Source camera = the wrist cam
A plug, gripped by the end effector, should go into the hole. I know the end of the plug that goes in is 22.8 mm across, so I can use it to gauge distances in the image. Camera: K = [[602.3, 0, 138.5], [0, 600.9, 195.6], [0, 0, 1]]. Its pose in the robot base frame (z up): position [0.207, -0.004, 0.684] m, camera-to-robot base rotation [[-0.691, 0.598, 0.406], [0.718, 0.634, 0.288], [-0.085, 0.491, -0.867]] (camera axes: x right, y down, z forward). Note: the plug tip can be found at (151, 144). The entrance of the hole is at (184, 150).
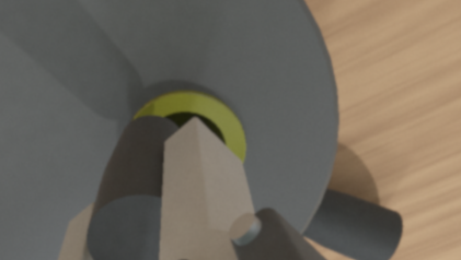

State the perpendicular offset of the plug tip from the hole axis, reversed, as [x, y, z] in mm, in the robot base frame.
[-3.1, 9.5, 0.0]

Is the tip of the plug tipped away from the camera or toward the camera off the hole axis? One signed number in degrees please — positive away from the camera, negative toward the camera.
-3.8

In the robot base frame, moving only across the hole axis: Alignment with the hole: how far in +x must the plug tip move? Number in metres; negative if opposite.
-0.003

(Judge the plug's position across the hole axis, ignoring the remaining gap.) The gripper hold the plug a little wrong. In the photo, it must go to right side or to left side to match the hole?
Right side

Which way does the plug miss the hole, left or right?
left

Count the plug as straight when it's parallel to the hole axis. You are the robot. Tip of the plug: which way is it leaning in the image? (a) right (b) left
b

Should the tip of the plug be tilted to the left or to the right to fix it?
The tip should be tilted to the right.

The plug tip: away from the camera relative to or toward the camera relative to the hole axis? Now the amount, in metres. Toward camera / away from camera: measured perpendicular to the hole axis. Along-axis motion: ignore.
Toward, 0.004 m

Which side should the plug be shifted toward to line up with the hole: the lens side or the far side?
the far side

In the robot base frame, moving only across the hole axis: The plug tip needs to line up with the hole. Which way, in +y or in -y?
+y

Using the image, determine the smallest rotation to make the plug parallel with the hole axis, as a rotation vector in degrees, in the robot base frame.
[4, -2, 0]

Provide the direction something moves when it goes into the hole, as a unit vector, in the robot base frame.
[0.00, 0.00, -1.00]
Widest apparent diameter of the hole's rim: 83 px
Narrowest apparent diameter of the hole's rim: 74 px
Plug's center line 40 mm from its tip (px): (144, 231)
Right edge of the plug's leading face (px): (183, 146)
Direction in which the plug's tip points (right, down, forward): [0.06, -0.55, 0.83]
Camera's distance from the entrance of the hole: 17.2 cm
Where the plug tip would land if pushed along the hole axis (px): (153, 135)
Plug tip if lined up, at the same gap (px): (184, 159)
